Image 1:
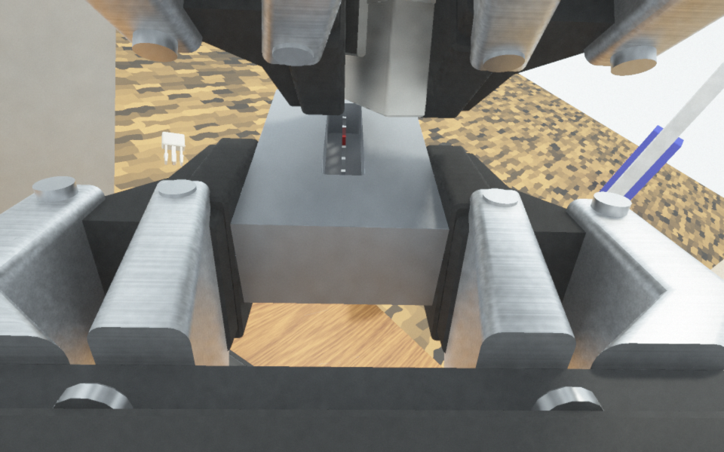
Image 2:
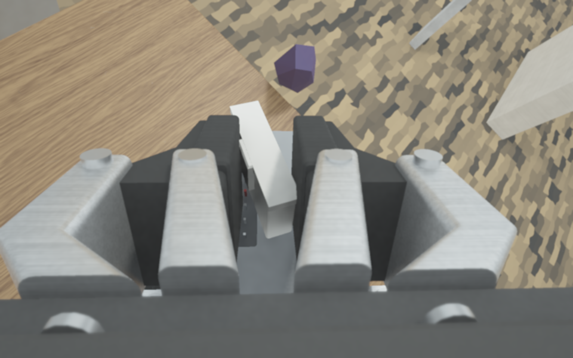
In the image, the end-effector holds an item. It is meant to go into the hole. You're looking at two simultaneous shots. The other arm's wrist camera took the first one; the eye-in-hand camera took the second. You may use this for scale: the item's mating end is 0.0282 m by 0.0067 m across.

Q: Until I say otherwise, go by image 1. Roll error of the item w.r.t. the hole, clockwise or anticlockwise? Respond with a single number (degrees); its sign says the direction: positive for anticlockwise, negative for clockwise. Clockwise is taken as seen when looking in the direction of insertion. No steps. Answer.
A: 18.0
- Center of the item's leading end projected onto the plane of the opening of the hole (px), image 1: (369, 134)
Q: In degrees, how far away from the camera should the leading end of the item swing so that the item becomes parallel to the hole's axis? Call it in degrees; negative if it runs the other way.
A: 15.9
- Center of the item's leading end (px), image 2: (261, 189)
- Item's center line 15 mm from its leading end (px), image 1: (377, 10)
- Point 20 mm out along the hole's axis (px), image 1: (347, 18)
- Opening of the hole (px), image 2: (244, 195)
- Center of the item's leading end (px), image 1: (372, 104)
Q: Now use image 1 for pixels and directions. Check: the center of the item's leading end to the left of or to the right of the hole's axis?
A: Right
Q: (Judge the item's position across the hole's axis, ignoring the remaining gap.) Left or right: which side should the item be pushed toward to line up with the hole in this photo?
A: left
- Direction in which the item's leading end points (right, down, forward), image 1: [-0.06, 0.92, 0.39]
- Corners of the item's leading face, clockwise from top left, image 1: (331, 94), (362, 94), (425, 117), (385, 117)
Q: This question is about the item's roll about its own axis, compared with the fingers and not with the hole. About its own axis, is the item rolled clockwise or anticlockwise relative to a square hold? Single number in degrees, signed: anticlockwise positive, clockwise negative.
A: 18.4
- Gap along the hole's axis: 6.0 mm
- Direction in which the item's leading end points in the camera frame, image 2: [-0.07, 0.56, 0.83]
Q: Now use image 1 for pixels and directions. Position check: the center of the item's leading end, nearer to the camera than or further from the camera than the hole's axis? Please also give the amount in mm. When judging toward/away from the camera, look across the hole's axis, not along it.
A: Further, 0.2 mm
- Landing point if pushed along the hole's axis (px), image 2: (261, 195)
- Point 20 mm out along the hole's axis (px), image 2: (240, 172)
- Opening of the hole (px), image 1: (344, 134)
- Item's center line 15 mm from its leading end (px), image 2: (262, 155)
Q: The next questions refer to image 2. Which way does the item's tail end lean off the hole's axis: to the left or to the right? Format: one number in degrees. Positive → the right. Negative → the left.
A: 2.4
